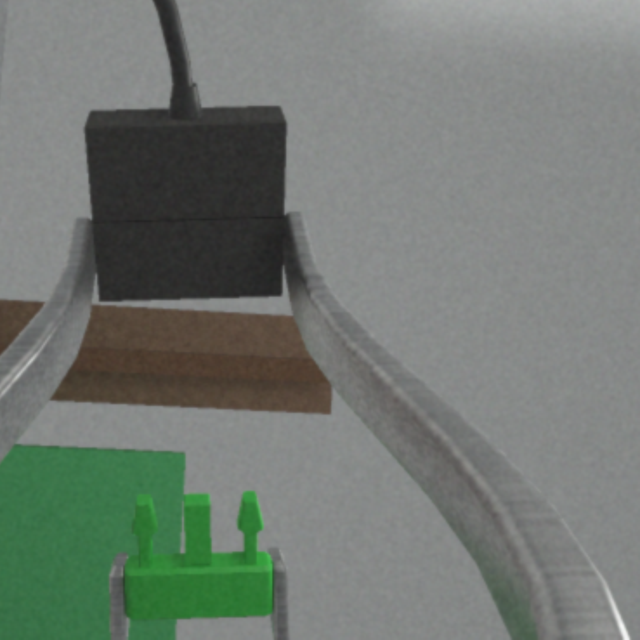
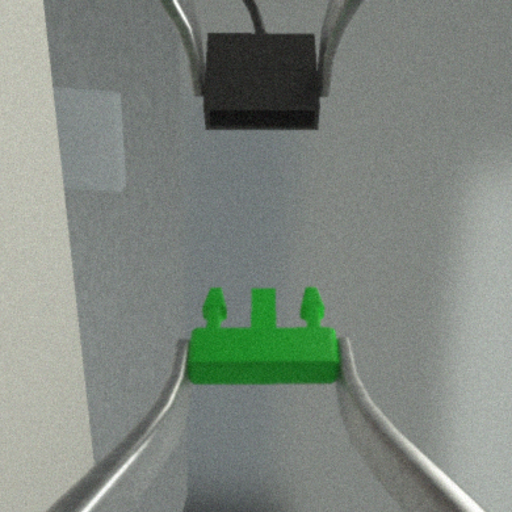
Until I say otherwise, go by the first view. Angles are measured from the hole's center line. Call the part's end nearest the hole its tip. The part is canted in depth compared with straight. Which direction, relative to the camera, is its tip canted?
Away from the camera
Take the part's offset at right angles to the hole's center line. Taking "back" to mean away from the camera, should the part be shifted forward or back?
forward
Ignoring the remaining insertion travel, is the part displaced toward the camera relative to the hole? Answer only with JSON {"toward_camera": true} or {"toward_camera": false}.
{"toward_camera": false}
